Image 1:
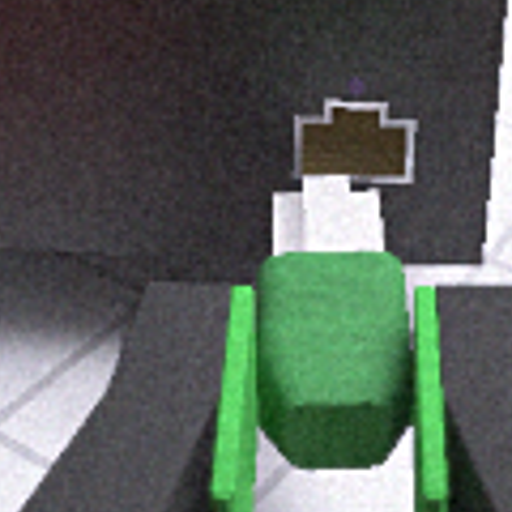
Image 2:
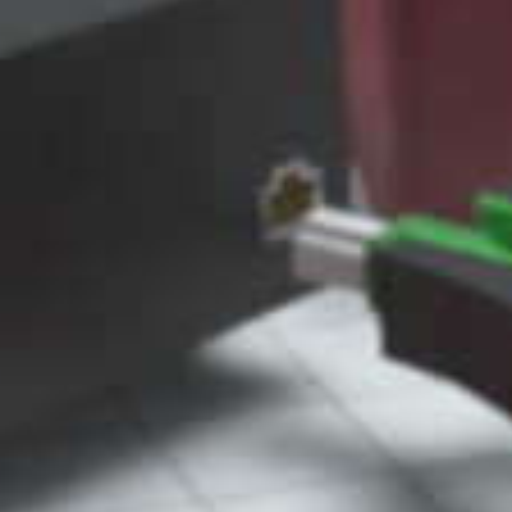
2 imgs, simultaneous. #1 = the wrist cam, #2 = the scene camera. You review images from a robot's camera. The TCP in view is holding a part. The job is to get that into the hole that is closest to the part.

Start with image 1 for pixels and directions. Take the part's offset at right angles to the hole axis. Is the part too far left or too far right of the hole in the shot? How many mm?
Left, 3 mm
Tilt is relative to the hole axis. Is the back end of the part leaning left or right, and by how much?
Right, 3°
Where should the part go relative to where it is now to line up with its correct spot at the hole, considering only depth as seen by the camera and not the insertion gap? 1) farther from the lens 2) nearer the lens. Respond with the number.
2
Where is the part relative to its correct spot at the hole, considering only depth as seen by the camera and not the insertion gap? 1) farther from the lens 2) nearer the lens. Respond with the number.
1
